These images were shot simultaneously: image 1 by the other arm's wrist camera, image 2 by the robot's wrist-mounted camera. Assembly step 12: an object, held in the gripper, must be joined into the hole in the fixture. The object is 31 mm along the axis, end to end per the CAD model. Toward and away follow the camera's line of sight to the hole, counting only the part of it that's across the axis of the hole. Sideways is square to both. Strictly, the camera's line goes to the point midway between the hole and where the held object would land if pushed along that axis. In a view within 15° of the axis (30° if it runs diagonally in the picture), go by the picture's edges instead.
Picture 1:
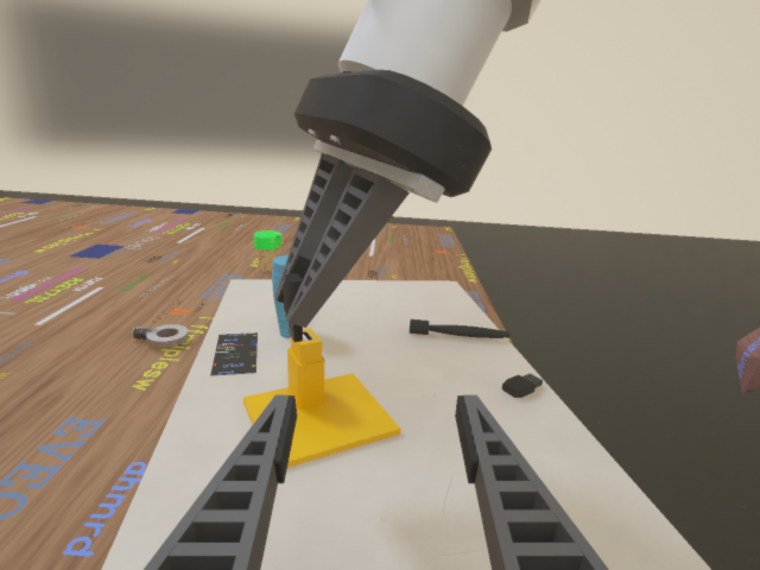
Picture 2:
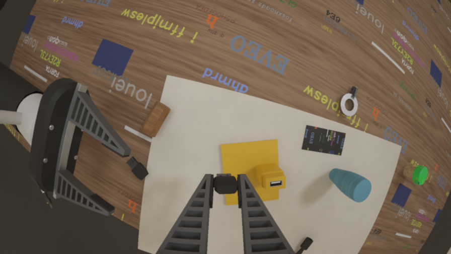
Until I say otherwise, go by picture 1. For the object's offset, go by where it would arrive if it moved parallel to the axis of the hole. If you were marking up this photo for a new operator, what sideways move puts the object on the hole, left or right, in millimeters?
Right, 6 mm
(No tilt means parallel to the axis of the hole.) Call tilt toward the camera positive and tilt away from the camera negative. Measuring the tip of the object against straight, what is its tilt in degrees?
+3°
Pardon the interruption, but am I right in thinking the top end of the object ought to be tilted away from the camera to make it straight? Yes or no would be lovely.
No
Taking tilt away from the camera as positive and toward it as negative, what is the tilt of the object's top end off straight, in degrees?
+3°
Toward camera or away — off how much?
57 mm toward the camera.
